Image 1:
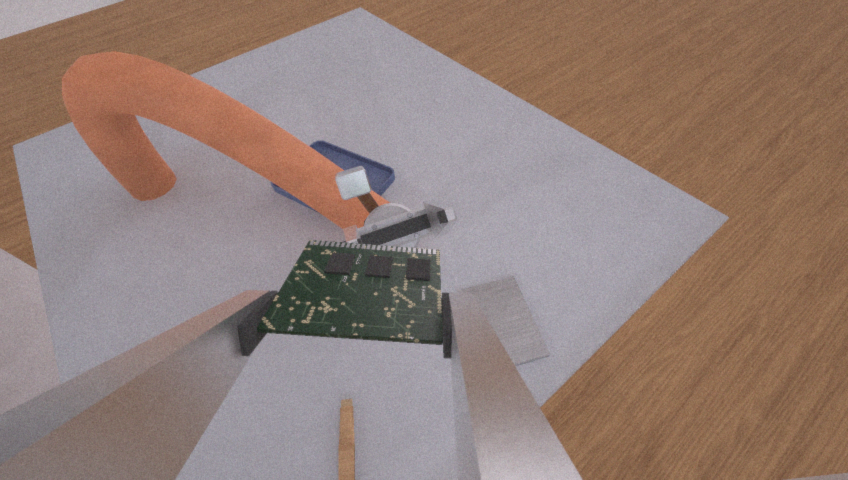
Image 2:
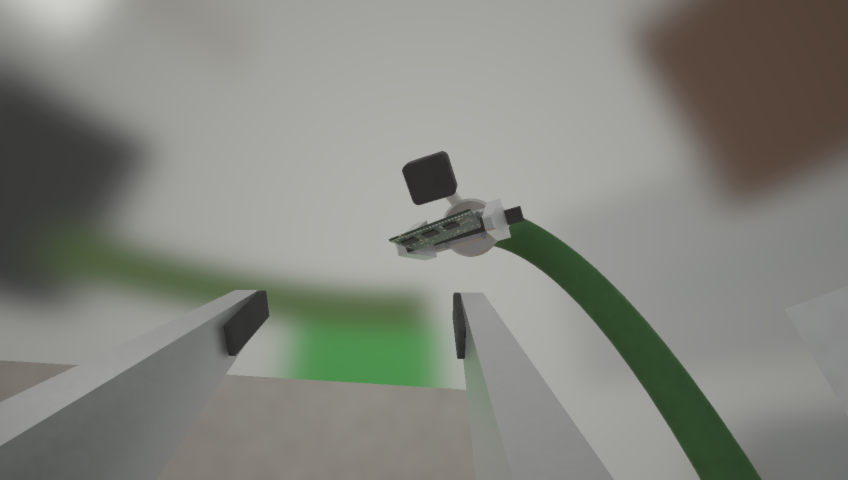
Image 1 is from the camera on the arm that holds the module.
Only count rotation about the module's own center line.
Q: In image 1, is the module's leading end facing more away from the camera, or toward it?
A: Away

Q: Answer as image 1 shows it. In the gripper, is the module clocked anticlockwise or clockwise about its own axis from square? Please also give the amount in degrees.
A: Clockwise, 4°

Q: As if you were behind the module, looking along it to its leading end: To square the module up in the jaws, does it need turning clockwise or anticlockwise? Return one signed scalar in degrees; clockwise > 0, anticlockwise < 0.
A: -4
